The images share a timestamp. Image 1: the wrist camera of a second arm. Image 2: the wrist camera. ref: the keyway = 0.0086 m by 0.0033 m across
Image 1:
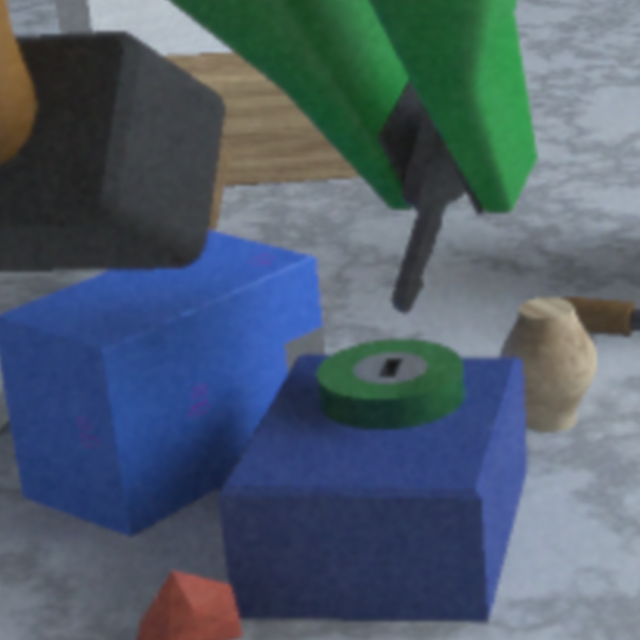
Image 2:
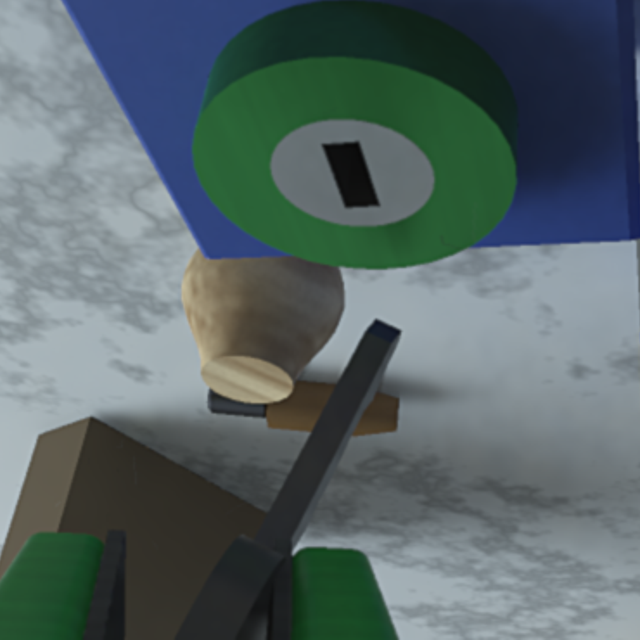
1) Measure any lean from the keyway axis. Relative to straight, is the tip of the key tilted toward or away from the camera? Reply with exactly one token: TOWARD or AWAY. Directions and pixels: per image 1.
AWAY
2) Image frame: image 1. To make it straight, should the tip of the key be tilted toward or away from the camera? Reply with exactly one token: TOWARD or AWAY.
TOWARD
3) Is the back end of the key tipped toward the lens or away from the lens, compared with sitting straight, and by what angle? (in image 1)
Toward the lens, 5°
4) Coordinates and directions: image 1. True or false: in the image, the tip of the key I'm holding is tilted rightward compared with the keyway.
False
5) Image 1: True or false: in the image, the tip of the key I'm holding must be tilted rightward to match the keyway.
True
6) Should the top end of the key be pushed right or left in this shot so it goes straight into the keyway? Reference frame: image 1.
Left.
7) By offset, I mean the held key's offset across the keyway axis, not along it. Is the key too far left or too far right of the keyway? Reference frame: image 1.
right
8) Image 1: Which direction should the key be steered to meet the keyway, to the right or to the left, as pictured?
It should be steered to the left.
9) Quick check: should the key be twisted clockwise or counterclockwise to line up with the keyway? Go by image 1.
counterclockwise
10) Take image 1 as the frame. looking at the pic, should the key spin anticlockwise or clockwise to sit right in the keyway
anticlockwise
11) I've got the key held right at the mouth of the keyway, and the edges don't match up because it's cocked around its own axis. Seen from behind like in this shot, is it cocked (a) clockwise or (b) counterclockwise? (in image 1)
a
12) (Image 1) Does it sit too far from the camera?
Yes.
